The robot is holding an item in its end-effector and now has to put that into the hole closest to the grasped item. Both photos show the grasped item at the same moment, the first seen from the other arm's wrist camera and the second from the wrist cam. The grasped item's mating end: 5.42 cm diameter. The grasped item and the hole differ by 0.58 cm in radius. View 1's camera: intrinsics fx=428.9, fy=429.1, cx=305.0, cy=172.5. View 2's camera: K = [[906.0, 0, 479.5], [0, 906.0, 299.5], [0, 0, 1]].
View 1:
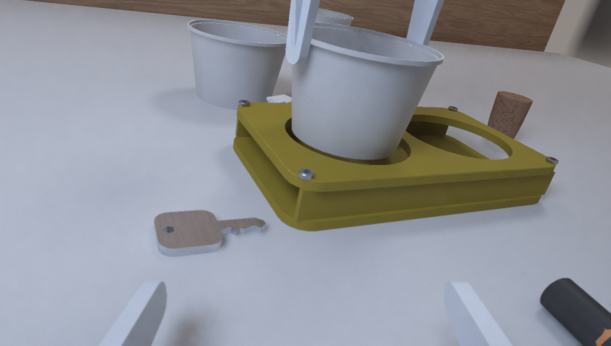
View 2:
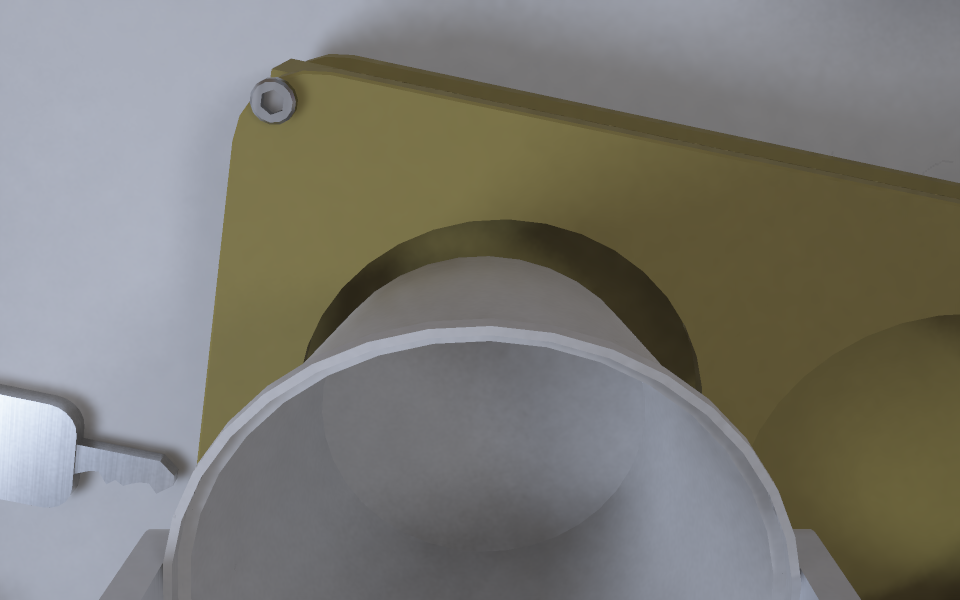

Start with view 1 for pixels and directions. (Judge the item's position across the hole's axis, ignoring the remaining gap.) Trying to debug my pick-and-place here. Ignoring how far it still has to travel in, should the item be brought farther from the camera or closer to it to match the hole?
Farther
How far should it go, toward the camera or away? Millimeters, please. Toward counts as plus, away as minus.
-2 mm
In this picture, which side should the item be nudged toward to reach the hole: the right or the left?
It should be nudged toward the right.
